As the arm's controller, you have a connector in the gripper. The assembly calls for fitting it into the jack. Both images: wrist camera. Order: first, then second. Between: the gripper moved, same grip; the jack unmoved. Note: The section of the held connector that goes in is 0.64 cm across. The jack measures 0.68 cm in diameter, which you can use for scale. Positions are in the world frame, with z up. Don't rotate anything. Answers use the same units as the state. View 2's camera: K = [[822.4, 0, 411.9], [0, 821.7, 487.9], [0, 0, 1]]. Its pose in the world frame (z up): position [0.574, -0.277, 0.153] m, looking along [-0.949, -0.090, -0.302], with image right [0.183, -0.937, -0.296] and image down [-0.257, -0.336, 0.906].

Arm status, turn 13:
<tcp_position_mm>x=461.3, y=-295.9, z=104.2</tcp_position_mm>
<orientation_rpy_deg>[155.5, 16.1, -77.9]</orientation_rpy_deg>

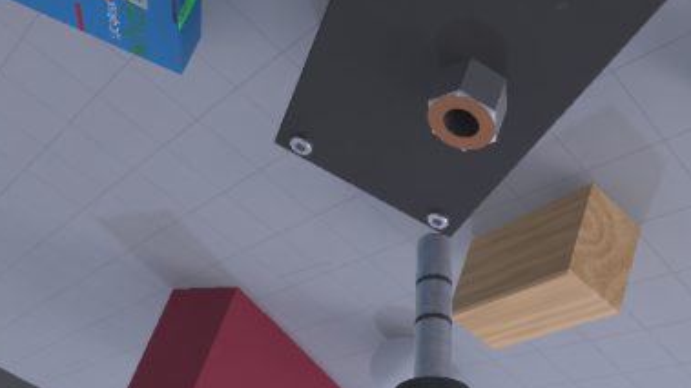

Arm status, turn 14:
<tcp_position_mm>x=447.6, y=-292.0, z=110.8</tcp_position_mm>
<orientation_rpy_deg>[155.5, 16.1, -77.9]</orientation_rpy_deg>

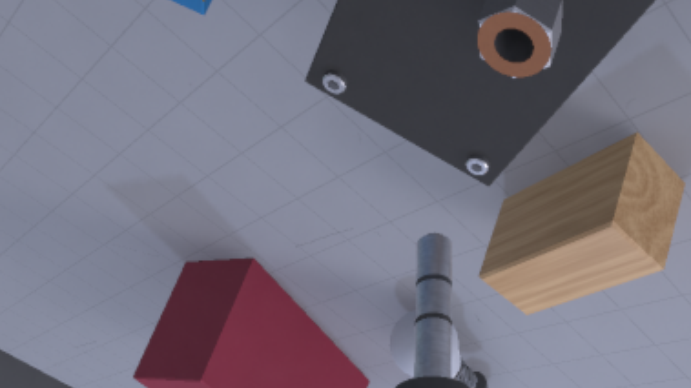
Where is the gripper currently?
x=447.6, y=-292.0, z=110.8
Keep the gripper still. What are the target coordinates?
x=447.6, y=-292.0, z=110.8
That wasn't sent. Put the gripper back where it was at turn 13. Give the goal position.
x=461.3, y=-295.9, z=104.2
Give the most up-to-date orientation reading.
[155.5, 16.1, -77.9]
